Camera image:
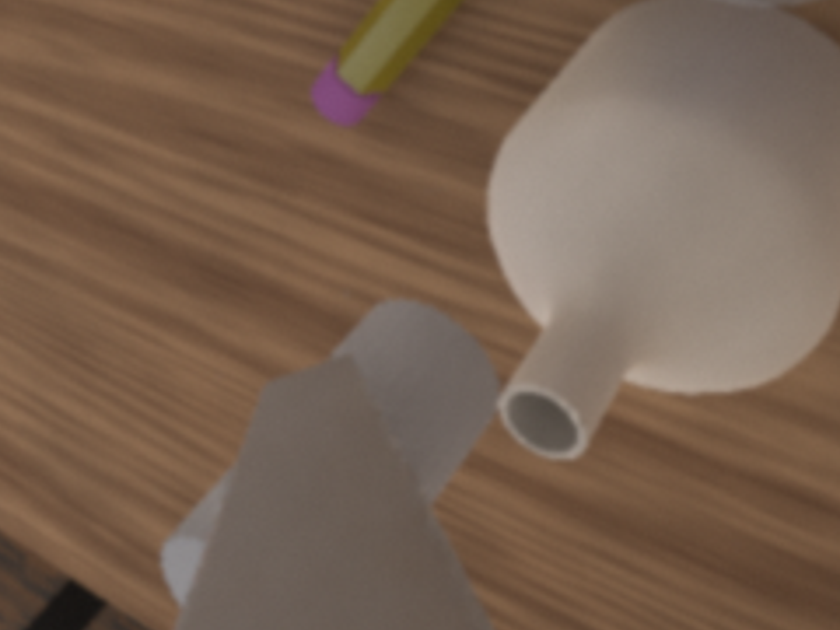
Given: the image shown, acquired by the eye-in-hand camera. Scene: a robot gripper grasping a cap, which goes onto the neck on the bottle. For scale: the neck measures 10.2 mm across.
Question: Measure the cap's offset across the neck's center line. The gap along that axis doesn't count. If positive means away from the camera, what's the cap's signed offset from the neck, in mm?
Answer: -13.7 mm
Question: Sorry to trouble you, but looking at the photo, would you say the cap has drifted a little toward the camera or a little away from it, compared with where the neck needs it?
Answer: toward
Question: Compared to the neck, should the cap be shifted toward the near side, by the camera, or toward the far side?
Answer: Toward the far side, 13.7 mm.
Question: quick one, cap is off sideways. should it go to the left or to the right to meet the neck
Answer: to the right
